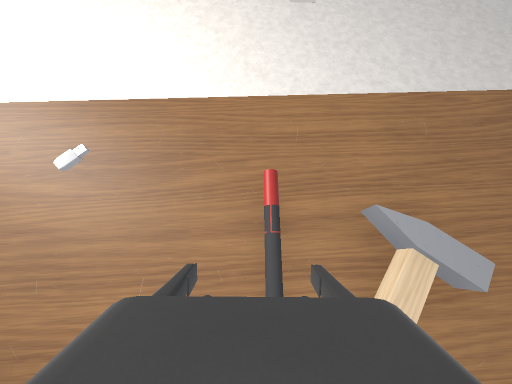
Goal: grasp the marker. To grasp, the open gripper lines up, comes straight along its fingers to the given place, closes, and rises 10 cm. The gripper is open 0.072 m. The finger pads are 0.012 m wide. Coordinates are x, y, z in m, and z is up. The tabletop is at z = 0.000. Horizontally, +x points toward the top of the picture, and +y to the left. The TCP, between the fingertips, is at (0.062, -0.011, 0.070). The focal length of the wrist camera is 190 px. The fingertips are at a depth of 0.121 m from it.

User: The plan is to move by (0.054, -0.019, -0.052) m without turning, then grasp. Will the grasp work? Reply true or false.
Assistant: false

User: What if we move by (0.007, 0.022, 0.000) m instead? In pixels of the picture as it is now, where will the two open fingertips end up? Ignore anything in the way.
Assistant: (164, 260) and (276, 261)

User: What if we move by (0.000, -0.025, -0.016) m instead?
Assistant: (238, 270) and (339, 271)
